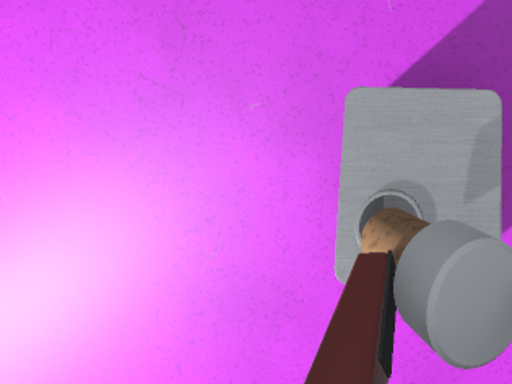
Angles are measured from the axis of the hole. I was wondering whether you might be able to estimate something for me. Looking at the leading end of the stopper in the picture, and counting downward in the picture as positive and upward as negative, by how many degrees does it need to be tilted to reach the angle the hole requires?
+3°
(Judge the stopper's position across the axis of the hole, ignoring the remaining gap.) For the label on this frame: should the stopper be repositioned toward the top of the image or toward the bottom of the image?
Top
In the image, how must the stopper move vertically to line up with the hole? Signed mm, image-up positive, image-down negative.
+1 mm
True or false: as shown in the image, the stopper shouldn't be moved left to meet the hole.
False
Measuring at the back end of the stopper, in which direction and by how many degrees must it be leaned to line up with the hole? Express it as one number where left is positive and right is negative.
+31°
